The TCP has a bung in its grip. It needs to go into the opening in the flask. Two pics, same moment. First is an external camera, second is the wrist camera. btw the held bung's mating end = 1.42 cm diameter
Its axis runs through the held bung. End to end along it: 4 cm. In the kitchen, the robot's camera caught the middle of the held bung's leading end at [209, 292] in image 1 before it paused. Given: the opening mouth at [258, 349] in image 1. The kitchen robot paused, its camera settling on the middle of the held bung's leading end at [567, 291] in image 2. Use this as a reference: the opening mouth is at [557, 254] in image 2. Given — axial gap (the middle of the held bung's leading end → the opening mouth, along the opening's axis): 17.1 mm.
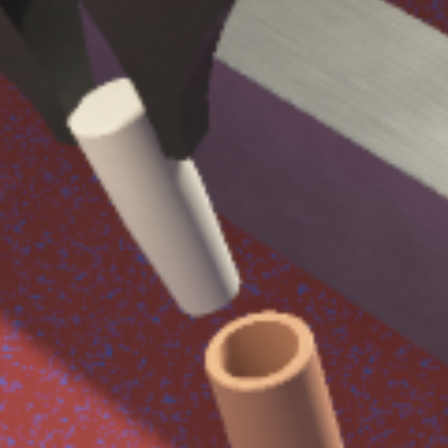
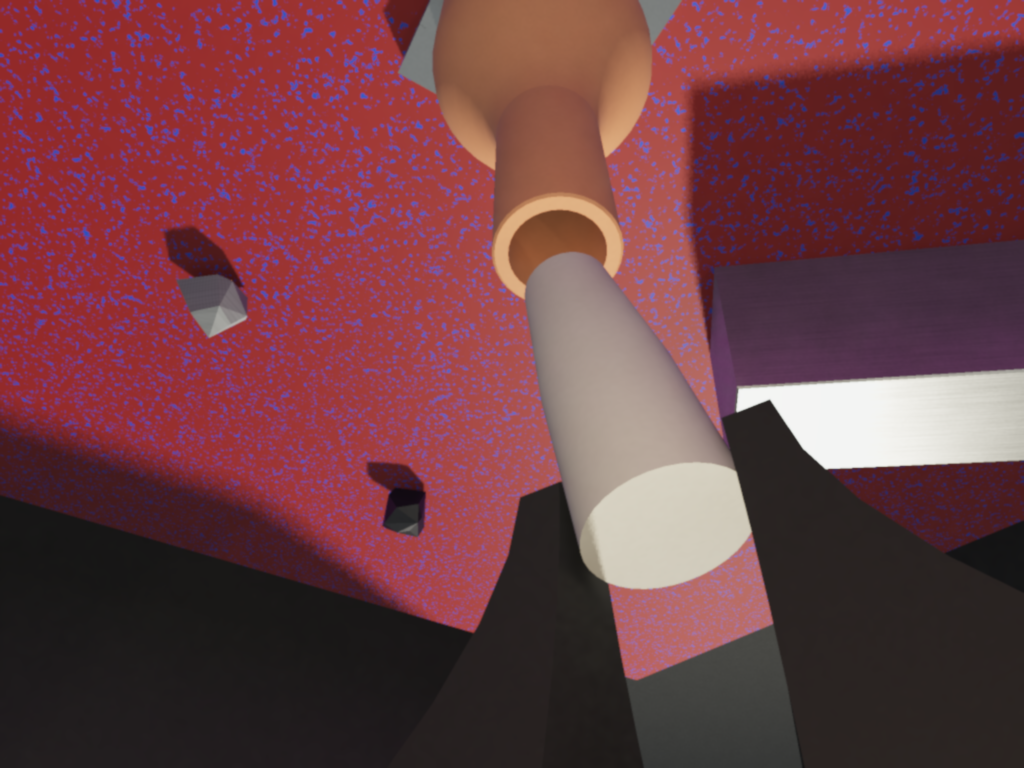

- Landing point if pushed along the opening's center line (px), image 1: [232, 364]
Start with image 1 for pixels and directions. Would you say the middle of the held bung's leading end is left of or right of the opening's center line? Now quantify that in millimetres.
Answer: 5.1 mm left
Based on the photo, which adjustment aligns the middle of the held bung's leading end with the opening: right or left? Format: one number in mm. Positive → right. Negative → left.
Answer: 5.1
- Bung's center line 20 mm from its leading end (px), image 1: [162, 202]
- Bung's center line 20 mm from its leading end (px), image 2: [608, 386]
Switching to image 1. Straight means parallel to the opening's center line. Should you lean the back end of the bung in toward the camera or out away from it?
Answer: toward
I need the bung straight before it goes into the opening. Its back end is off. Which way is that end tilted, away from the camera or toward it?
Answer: Away from the camera.
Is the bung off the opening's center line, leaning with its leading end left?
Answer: No
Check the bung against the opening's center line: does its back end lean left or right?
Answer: Left
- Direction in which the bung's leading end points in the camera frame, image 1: [0.36, 0.69, 0.63]
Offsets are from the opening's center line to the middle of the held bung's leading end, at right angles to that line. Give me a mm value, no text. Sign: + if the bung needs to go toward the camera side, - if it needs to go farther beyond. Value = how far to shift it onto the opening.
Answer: -1.6
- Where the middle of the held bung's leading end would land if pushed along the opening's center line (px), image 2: [560, 222]
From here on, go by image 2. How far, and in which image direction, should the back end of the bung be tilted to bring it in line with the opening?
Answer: 9° to the left
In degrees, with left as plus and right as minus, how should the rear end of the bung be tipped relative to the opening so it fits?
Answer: +9°
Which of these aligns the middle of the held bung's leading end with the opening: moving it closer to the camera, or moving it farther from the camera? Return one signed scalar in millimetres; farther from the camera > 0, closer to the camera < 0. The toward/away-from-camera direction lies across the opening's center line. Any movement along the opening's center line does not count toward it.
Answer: 5.3
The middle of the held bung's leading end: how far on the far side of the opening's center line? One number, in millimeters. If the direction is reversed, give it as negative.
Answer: -5.3
